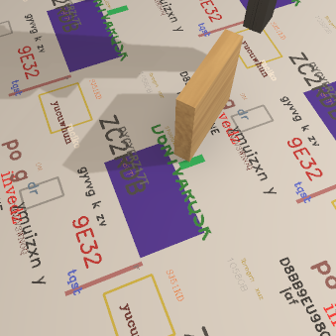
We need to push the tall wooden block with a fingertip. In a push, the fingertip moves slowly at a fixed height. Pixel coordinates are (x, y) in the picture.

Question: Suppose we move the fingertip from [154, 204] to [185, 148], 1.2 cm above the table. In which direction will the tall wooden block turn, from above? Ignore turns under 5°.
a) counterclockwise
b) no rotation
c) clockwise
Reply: b
